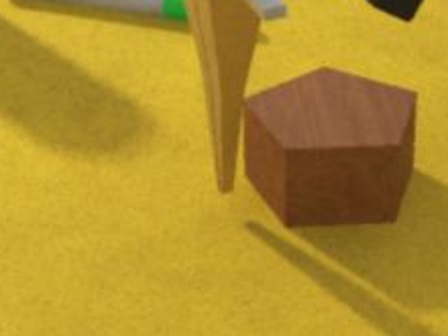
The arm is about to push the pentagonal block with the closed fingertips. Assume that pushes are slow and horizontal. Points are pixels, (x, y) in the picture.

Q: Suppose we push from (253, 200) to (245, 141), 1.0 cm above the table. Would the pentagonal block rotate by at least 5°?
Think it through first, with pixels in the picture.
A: In the picture, it goes mostly up.
The center of mass is at (332, 147). Projected to the push's height, it's at (332, 167).
The push's line passes left of the center of mass.
Pushing up, left of the center of mass, turns it clockwise.
Answer: Yes.
